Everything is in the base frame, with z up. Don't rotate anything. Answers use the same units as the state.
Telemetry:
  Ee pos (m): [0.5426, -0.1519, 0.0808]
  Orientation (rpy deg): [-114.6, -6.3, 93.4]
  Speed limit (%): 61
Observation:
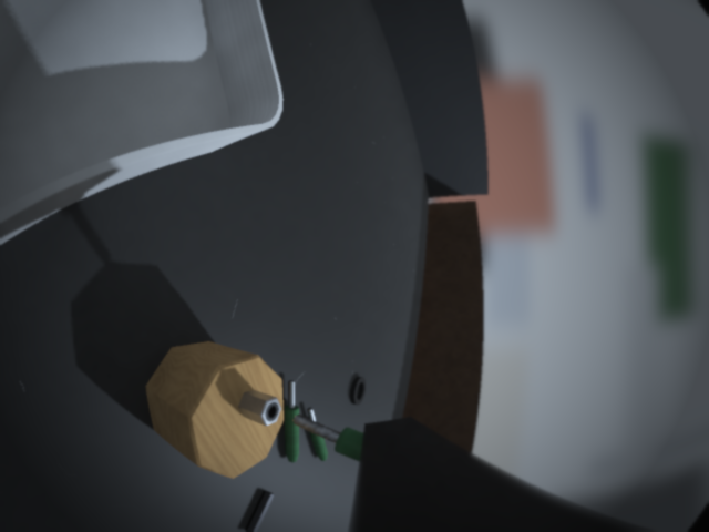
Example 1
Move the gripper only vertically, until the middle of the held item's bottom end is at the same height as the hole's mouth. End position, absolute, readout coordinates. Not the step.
[0.5426, -0.1519, 0.0736]
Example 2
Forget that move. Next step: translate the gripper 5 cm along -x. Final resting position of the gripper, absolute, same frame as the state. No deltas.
[0.4926, -0.1519, 0.0808]
